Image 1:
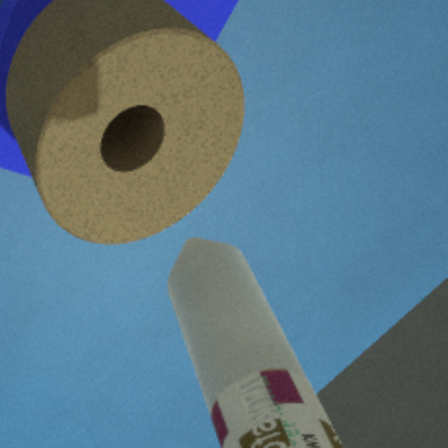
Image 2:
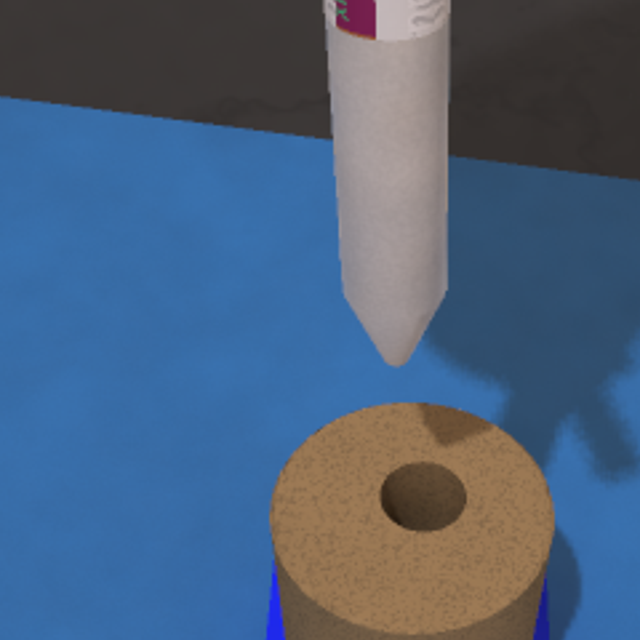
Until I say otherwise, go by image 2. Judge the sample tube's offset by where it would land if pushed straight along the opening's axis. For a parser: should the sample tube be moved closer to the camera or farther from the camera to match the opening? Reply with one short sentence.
It should be moved farther from the camera.
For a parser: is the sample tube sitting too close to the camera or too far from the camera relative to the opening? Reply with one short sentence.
It is too close to the camera.
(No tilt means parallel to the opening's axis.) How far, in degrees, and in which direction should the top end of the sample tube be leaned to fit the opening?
1.8° to the right
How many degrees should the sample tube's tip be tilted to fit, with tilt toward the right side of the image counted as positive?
-1.8°
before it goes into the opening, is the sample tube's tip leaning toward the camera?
yes
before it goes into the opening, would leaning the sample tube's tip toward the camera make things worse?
yes
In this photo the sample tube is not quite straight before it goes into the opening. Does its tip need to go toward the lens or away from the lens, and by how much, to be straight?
Away from the lens, 7.3°
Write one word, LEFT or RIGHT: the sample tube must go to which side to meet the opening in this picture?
RIGHT
